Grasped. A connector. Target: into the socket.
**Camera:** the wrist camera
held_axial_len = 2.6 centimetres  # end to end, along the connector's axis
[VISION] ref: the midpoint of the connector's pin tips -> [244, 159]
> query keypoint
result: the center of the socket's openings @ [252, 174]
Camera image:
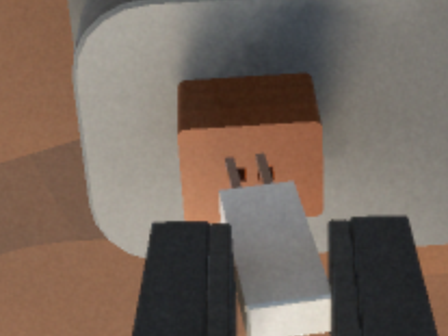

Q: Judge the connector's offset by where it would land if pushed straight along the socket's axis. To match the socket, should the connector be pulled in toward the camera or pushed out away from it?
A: Pushed out
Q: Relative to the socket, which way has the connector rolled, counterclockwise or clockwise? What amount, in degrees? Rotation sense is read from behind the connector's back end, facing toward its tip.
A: 0°
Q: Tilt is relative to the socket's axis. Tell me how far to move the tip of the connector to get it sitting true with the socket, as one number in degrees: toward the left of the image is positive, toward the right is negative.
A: -6°
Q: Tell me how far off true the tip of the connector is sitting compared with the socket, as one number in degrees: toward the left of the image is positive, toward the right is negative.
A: 6°
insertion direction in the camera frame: [-0.03, -0.46, 0.89]
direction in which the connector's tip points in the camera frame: [-0.14, -0.45, 0.88]
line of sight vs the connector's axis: 35°
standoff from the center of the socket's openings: 10.8 mm
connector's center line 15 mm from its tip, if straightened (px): [252, 244]
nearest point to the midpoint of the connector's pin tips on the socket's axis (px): [257, 228]
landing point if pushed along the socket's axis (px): [240, 108]
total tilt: 6°
